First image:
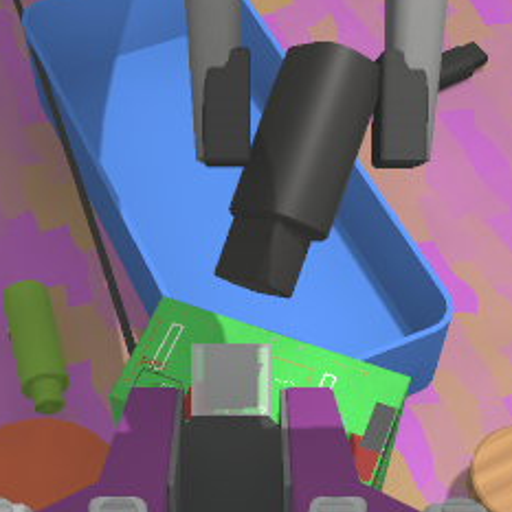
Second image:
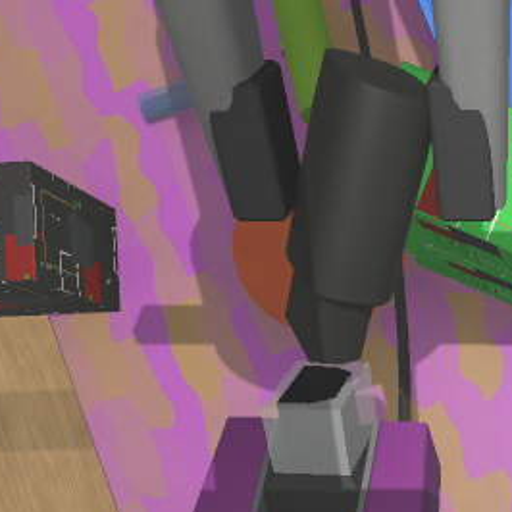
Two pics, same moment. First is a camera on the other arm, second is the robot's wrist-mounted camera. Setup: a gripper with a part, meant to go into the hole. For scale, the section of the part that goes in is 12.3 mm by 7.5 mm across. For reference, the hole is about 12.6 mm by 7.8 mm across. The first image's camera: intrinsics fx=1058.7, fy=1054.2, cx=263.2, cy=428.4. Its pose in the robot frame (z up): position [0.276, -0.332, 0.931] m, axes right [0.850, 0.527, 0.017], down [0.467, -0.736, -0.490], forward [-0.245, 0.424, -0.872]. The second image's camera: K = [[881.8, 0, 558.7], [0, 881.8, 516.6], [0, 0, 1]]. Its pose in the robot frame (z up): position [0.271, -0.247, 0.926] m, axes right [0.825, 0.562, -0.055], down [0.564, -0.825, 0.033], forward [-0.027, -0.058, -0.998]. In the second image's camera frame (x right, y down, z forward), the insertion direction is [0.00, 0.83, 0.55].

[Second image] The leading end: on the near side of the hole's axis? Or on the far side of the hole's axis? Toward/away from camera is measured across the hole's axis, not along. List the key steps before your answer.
The second image: leading end at (323, 342), hole at (317, 384)
The first image: leading end at (254, 287), hole at (231, 345)
Let g be the gap along the axis, d the offset away from the second image's camera, and s the offset to the right in the second image
s ≈ 1.8 mm
In the second image it looks 5.5 mm out along the axis: 0.91 g + 0.41 d = 5.5
In the first image it looks 8.4 mm out along the axis: 1.0 g - 0.04 d - 0.01 s = 8.4
Solving: g = 8.2 mm, d = -4.8 mm
Final answer: near side

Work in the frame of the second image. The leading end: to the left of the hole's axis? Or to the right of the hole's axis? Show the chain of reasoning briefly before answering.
Leading end at (323, 342), hole at (317, 384)
Gap along the axis ≈ 8.2 mm
Pushed straight in, it lands at (332, 397)
Its miss has a component of 12.9 px right
Scale that way ≈ 7.23 px/mm
Offset = 12.9 / 7.23 = 1.8 mm
Final answer: right

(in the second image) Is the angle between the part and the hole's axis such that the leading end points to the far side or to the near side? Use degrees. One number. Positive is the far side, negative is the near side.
6

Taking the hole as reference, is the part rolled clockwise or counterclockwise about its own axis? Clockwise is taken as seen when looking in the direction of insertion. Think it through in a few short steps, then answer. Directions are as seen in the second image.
Across its leading end, its midline runs from (296, 339) to (350, 344)
Matched to the hole, that would run from (296, 332) to (350, 351)
So it's rolled about 32° counterclockwise
Final answer: counterclockwise
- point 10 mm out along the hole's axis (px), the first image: (231, 278)
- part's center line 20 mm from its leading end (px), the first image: (300, 157)
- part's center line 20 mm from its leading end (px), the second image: (355, 198)
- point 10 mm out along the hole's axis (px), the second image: (306, 317)
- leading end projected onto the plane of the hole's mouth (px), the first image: (254, 344)

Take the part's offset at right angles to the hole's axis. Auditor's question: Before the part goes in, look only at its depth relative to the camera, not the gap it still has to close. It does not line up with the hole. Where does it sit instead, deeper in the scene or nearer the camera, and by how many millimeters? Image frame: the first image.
Nearer the camera, 4.1 mm

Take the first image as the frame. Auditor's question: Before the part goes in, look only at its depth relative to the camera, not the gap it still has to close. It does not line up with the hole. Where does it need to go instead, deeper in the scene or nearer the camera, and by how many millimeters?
Deeper in the scene, 4.1 mm

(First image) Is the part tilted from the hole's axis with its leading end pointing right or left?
left
